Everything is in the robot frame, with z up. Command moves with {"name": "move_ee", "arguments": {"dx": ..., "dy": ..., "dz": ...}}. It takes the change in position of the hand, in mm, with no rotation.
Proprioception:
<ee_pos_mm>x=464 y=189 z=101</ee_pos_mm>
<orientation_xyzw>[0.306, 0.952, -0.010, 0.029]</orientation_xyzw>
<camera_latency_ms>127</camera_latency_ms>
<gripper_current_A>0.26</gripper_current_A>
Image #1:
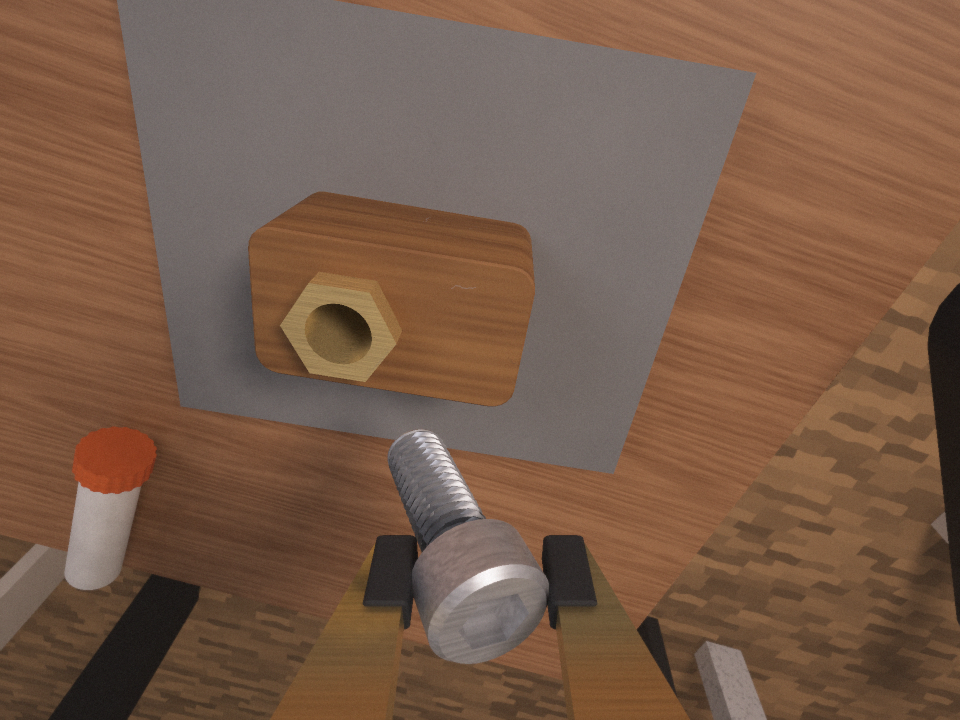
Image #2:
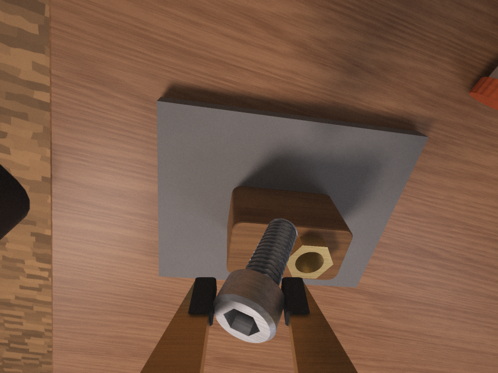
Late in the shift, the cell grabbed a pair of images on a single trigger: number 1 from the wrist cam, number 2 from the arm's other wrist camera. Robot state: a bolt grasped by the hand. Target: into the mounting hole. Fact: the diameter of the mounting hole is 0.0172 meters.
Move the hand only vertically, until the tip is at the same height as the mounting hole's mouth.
{"name": "move_ee", "arguments": {"dx": 0, "dy": 0, "dz": -7}}
